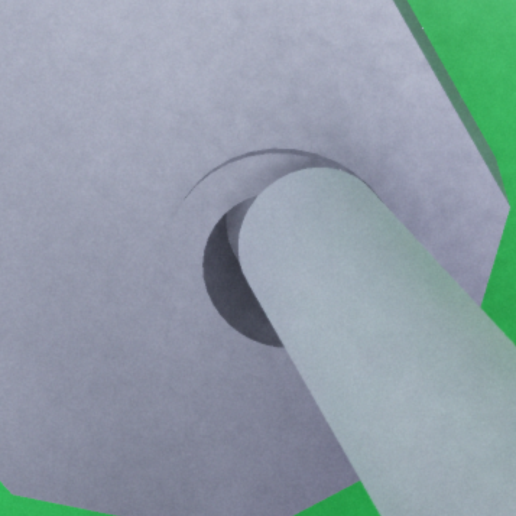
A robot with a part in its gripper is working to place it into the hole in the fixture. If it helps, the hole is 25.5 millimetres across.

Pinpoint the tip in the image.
(314, 242)
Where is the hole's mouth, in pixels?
(284, 272)
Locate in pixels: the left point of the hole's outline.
(204, 249)
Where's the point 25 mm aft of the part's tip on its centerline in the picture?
(370, 319)
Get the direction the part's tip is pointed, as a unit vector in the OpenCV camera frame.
[-0.36, -0.53, 0.77]
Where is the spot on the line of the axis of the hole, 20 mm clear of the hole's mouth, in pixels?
(269, 321)
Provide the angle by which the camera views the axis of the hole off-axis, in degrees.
21 degrees
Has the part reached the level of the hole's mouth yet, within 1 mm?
no
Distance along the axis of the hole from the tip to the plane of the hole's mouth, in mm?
10 mm
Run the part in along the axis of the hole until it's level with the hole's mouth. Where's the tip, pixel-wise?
(319, 222)
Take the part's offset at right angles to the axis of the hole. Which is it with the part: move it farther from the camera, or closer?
Move it farther from the camera, 9 mm.
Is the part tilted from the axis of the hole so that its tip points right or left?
left
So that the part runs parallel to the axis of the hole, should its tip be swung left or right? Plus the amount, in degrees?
right, 22 degrees
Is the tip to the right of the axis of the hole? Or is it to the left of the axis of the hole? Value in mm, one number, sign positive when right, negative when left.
3
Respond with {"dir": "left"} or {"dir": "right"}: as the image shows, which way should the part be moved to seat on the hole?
{"dir": "left"}
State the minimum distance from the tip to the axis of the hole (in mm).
10 mm
